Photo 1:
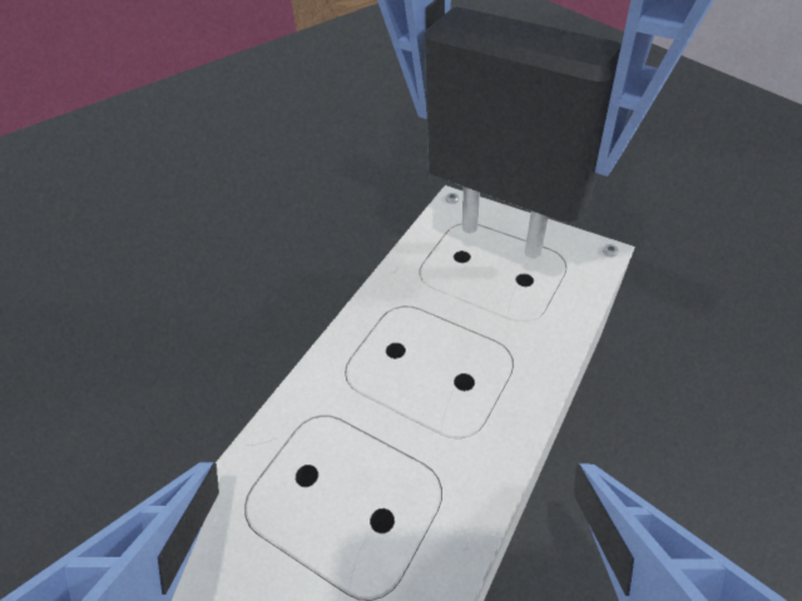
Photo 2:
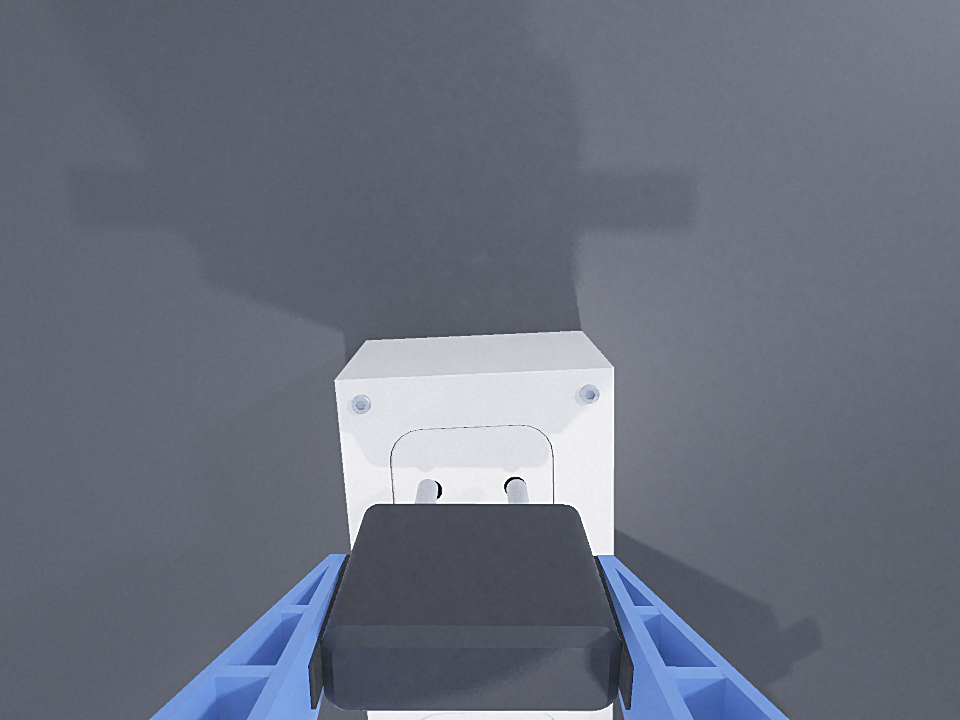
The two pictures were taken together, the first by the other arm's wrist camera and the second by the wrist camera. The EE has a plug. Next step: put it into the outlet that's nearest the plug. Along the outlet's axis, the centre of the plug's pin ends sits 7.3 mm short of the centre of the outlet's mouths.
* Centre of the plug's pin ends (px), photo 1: (500, 241)
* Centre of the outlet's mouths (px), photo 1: (492, 268)
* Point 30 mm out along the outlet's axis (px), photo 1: (502, 181)
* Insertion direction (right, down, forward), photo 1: [0.05, 0.64, 0.76]
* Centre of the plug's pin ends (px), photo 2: (472, 487)
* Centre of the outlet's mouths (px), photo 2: (473, 488)
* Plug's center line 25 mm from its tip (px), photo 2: (471, 550)
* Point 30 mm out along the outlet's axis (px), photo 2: (473, 558)
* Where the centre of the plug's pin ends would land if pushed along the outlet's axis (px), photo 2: (472, 473)
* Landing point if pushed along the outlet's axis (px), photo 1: (498, 259)
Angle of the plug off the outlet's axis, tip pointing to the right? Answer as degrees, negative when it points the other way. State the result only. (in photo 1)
1
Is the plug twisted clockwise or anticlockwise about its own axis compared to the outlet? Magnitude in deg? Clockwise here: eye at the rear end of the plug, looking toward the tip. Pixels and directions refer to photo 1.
Clockwise, 3 degrees
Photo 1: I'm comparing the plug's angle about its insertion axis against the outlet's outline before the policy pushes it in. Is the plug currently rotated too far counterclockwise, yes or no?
No.
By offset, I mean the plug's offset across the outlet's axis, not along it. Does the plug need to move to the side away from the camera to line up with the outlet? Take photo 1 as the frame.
No
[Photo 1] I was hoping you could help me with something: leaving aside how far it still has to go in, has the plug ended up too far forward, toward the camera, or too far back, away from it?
back
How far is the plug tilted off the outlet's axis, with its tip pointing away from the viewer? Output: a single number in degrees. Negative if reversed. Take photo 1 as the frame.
1
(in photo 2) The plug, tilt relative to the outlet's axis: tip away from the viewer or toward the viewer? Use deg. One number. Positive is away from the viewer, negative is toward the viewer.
-2
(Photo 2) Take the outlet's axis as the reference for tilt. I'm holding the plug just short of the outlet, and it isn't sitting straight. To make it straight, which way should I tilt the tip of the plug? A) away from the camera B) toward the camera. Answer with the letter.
A
